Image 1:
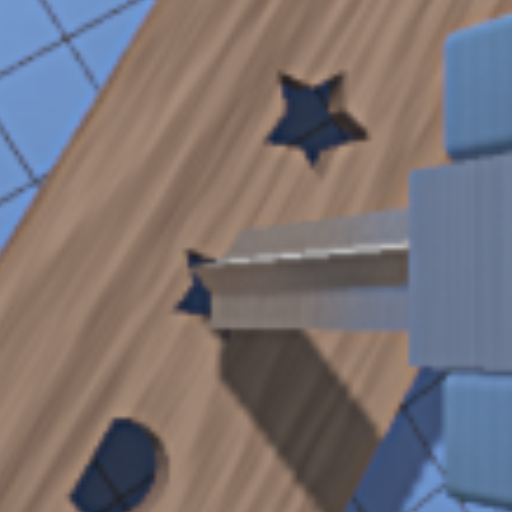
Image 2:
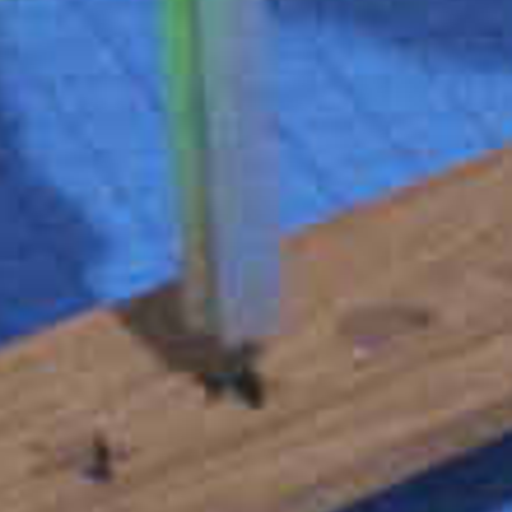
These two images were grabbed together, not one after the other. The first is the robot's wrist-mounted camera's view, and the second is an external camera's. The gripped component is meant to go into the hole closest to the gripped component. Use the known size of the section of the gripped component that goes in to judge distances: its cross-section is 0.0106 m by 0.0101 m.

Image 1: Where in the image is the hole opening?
[220, 290]
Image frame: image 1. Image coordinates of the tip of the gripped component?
[239, 285]
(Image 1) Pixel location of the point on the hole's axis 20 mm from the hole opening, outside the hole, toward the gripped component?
[293, 286]
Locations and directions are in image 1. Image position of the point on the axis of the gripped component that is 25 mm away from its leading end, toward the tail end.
[344, 278]
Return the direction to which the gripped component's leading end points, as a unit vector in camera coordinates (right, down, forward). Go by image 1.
[-0.54, 0.00, 0.84]
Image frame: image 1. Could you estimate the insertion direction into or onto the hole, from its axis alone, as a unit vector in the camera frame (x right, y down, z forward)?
[-0.53, 0.00, 0.85]
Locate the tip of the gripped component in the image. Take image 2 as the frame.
[240, 325]
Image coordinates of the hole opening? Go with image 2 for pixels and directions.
[238, 389]
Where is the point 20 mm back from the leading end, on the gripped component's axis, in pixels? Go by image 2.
[226, 144]
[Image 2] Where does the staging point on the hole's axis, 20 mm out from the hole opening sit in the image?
[228, 211]
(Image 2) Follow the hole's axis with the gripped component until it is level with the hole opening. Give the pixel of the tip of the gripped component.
[243, 391]
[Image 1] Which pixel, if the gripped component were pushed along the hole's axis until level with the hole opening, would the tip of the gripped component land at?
[214, 286]
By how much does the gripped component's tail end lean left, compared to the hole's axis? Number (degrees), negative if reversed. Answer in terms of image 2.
1
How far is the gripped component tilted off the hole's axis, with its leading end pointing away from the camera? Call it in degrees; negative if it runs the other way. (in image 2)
0
